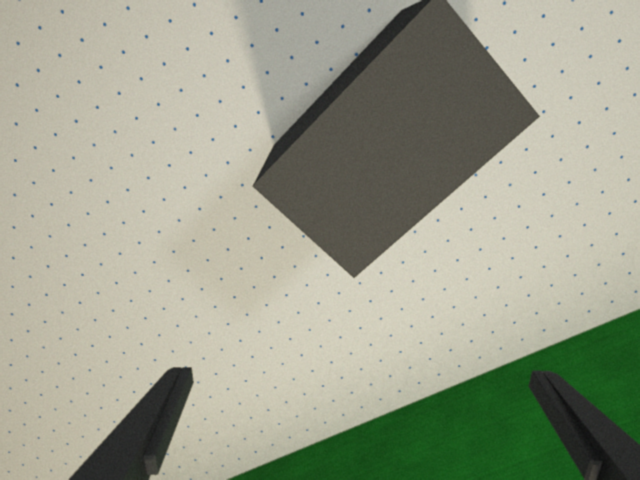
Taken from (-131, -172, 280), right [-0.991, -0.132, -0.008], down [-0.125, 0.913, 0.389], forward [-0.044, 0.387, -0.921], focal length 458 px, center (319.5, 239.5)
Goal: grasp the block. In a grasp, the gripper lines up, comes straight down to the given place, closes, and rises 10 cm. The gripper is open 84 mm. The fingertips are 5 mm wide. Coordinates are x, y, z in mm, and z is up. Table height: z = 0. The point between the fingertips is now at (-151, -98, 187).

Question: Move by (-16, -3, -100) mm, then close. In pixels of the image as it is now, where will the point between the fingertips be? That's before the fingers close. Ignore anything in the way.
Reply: (380, 226)

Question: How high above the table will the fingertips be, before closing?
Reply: 87 mm

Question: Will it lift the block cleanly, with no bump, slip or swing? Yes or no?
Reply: No

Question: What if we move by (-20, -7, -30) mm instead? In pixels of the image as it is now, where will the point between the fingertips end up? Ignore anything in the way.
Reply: (420, 302)

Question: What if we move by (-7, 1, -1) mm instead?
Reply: (387, 378)

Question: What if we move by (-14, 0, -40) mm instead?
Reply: (394, 299)
